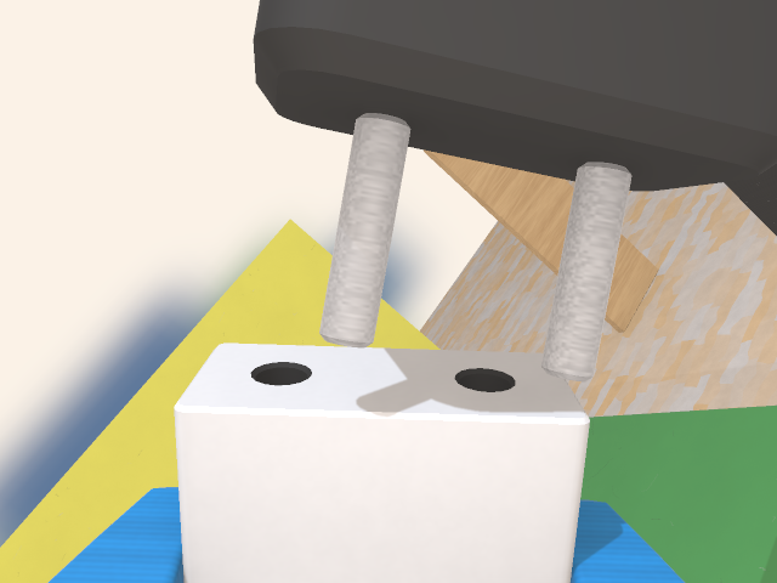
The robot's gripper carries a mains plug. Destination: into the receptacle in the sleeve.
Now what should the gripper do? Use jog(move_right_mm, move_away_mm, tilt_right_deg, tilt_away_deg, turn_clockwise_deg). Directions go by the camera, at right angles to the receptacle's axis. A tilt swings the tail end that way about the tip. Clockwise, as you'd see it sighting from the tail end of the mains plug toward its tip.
jog(-6.5, 6.6, -7, -14, 9)

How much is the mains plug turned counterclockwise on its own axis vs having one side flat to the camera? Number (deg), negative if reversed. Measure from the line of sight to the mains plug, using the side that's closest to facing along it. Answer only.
17
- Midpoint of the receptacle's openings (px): (383, 376)
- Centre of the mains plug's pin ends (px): (459, 360)
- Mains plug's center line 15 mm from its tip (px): (492, 179)
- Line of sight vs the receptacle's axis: 67°
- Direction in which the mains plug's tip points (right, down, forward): [-0.17, 0.98, 0.04]
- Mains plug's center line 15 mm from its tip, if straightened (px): (471, 176)
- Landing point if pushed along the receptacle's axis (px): (456, 411)
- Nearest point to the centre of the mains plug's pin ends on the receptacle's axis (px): (384, 330)
